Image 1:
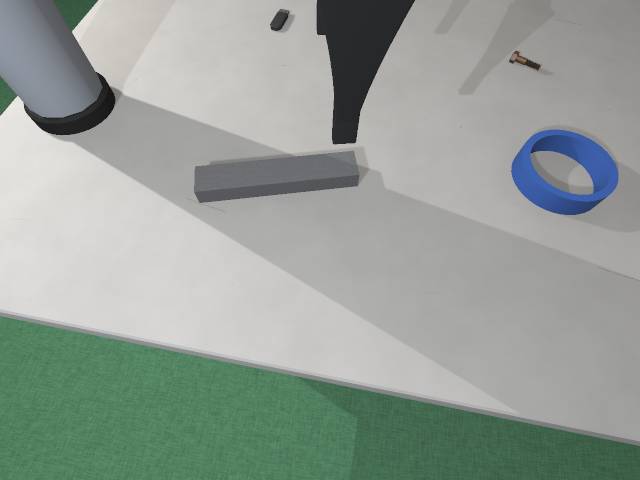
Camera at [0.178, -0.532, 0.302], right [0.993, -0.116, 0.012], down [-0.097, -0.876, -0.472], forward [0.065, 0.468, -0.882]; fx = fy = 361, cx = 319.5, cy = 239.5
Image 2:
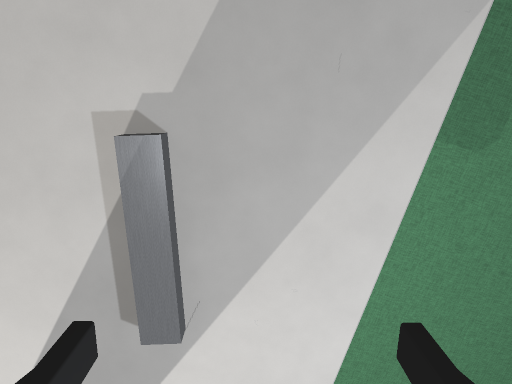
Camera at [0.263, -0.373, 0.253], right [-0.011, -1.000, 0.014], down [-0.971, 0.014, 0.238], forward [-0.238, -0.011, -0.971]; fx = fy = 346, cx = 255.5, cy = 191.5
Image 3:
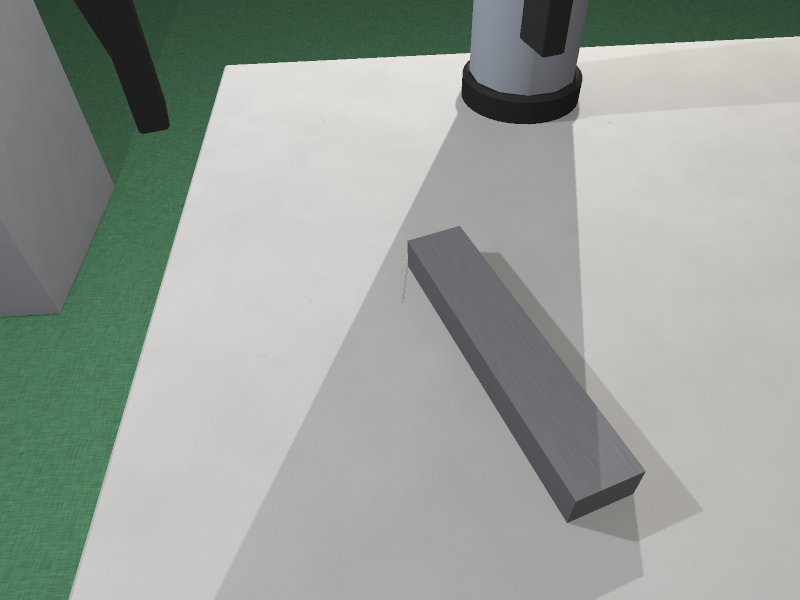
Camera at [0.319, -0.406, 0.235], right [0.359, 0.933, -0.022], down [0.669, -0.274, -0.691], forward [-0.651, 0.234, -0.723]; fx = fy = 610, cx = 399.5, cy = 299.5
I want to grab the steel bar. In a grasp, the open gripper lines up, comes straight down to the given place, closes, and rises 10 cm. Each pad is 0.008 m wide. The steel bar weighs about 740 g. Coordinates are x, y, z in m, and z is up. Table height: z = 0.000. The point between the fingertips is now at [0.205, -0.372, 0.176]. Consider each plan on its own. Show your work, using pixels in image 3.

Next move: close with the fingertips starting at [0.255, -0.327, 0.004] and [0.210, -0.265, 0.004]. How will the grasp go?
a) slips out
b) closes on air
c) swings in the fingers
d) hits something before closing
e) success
Open fingertips: [550, 554] and [619, 406]
Their height above the table: 0.004 m
Way in: clear.
The fingers overlap it by 0.015 m from their tips.
Width at the pads: 0.041 m
Once gripped, the pads press on it about 15° from head-on.
Weight: about 740 g
Center of mass: [504, 349], 0.068 m horizontally from the middle of where it's gripped
That's more twist than the pads can resist.
Answer: c

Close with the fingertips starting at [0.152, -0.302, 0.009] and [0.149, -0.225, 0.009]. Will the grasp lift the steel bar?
Open fingertips: [487, 332] and [618, 286]
Their height above the table: 0.009 m
Way in: a finger hits the steel bar at [484, 329].
Answer: No

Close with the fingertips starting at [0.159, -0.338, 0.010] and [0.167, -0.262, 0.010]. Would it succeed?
Open fingertips: [423, 364] and [575, 328]
Their height above the table: 0.010 m
Way in: clear.
The fingers overlap it by 0.009 m from their tips.
Width at the pads: 0.032 m
Once gripped, the pads press on it about 5° from head-on.
Weight: about 740 g
Center of mass: [504, 349], 0.002 m horizontally from the middle of where it's gripped
The pads can hold that.
Answer: Yes.

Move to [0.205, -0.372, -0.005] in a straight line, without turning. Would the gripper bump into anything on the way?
Path of the gripper's tip: [361, 79] to [390, 491]
Height above the table: 0.176 m to -0.005 m
After 0.177 m, a finger hits the table at [284, 509].
Answer: Yes

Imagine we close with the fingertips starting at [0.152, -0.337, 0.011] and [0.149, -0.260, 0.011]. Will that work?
Open fingertips: [419, 350] and [558, 300]
Their height above the table: 0.011 m
Way in: clear.
The fingers overlap it by 0.008 m from their tips.
Width at the pads: 0.031 m
Once gripped, the pads press on it head-on.
Weight: about 740 g
Center of mass: [504, 349], 0.015 m horizontally from the middle of where it's gripped
The pads can hold that.
Answer: Yes.

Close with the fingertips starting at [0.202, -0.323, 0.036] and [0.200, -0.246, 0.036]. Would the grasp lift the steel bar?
Open fingertips: [500, 392] and [659, 332]
Their height above the table: 0.036 m
Way in: clear.
Between the pads: nothing. They close 0.017 m short of it.
Answer: No.

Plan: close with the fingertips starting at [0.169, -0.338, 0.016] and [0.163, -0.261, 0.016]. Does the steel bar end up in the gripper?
Open fingertips: [432, 371] and [574, 315]
Their height above the table: 0.016 m
Way in: clear.
The fingers overlap it by 0.003 m from their tips.
Width at the pads: 0.031 m
Once gripped, the pads press on it head-on.
Weight: about 740 g
Center of mass: [504, 349], 0.001 m horizontally from the middle of where it's gripped
The pads can hold that.
Answer: Yes.

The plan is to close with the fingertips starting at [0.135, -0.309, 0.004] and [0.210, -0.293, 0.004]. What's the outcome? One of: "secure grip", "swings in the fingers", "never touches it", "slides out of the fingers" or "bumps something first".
Open fingertips: [457, 318] and [564, 427]
Their height above the table: 0.004 m
Way in: a finger hits the steel bar at [445, 297].
Answer: bumps something first
